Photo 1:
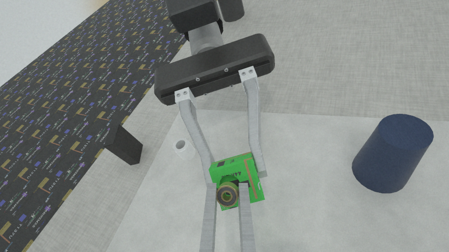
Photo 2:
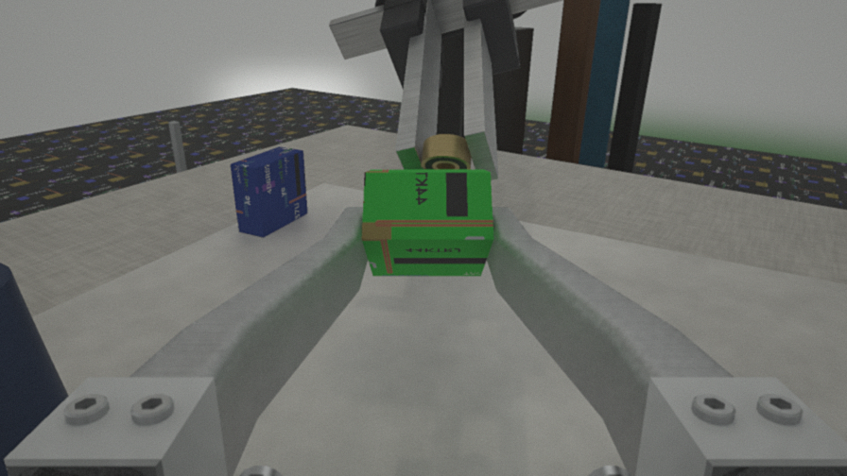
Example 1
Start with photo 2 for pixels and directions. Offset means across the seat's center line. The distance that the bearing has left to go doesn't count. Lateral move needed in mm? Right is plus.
-1 mm
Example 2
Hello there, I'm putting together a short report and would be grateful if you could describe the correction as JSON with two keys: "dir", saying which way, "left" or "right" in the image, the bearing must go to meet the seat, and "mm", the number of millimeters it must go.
{"dir": "left", "mm": 1}
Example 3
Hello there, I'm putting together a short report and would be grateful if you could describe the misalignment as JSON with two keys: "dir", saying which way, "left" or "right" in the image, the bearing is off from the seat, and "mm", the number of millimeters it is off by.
{"dir": "right", "mm": 1}
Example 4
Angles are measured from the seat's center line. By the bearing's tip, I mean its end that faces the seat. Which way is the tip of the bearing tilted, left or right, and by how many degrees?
Left, 5 degrees
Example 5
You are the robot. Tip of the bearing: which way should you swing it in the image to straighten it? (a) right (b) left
a
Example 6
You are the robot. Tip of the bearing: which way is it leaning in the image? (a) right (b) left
b
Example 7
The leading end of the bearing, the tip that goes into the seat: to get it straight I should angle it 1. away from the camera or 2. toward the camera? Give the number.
2
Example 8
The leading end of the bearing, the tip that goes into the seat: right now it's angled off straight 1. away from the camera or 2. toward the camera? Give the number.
1
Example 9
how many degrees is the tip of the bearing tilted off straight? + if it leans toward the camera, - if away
-2°
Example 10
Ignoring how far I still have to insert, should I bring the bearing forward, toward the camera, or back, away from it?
I should bring it forward.
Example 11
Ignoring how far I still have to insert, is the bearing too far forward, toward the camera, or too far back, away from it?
It's too far back.
